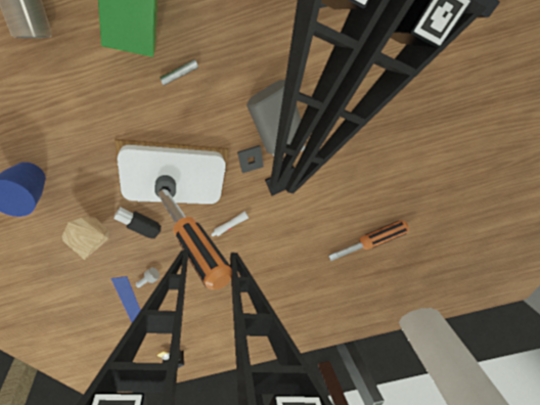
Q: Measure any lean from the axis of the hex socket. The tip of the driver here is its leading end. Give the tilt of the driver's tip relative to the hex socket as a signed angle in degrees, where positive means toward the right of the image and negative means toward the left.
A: -21°

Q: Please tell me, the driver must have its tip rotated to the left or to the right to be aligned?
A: To the right.

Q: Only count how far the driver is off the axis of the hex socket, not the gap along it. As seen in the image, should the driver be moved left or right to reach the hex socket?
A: Right

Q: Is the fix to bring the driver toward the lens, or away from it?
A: Away from the lens, 11.4 mm.

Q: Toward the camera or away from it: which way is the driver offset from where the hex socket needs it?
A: Toward

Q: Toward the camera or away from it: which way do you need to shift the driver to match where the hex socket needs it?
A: Away
